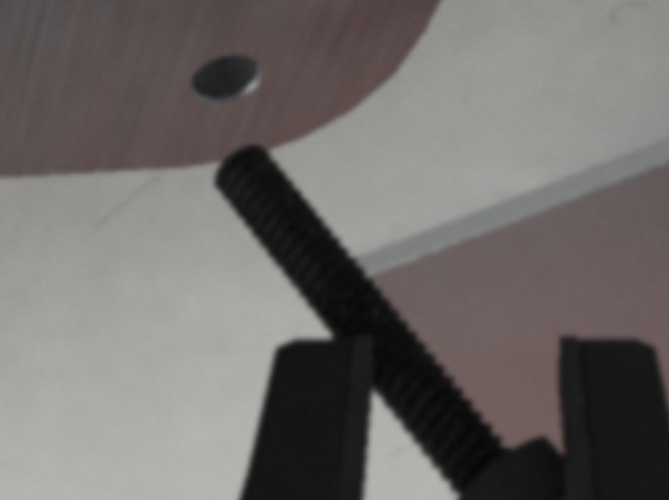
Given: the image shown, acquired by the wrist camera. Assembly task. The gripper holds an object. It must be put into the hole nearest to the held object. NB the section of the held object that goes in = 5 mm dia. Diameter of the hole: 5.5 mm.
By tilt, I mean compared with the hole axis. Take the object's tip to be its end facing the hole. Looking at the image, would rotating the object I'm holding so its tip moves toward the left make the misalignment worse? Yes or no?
Yes
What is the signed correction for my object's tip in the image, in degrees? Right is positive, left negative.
17°
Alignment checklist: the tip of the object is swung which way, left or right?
left
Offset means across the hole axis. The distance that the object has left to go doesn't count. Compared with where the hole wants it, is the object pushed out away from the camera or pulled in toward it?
Pulled in
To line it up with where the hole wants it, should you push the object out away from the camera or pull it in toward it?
Push out
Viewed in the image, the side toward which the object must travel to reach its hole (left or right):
Right
